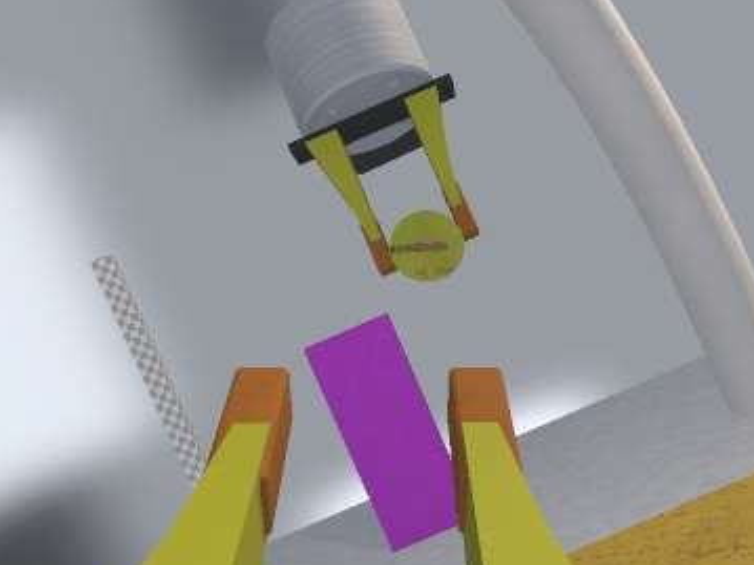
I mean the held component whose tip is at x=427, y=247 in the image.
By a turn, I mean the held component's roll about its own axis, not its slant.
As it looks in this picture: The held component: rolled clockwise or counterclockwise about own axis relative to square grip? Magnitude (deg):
clockwise, 20 degrees
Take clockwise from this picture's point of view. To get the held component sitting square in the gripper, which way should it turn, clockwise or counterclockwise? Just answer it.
counterclockwise
